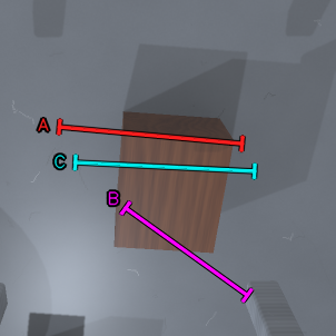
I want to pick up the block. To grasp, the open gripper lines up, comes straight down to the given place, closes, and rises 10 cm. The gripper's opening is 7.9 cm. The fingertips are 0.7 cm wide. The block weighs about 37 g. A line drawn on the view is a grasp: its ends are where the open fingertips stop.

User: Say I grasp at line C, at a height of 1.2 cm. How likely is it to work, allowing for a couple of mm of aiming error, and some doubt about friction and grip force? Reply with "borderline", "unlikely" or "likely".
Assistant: likely
